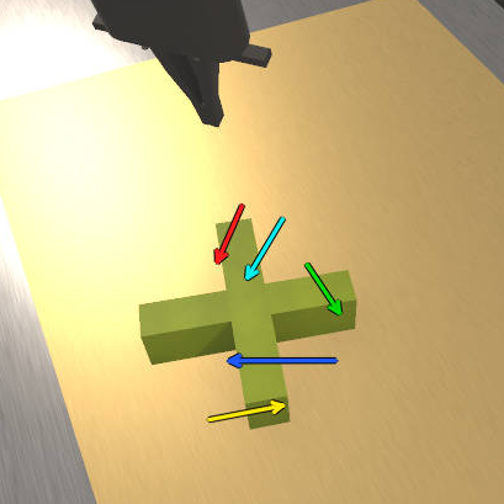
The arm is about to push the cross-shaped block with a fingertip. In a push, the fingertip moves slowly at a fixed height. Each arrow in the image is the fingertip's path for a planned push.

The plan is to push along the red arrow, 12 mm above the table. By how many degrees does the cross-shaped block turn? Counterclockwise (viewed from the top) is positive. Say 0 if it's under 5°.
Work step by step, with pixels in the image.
The push goes from (242, 205) to (217, 261).
In the image, it goes mostly down.
The center of mass is at (250, 317). Projected to the push's height, it's at (251, 321).
The push's line passes left of the center of mass.
Pushing down, left of the center of mass, turns it counterclockwise.
Answer: 12
